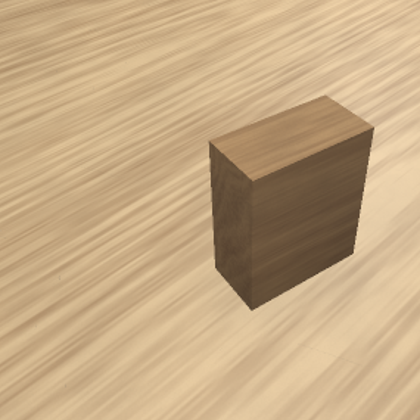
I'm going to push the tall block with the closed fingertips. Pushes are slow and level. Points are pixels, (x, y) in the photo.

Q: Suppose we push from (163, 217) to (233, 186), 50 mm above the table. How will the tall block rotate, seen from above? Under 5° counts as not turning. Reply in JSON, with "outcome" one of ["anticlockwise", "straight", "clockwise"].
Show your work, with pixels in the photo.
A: In the photo, it goes mostly right.
The center of mass is at (288, 203). Projected to the push's height, it's at (289, 188).
The push's line passes above the center of mass.
Pushing right, above the center of mass, turns it clockwise.
Answer: {"outcome": "clockwise"}
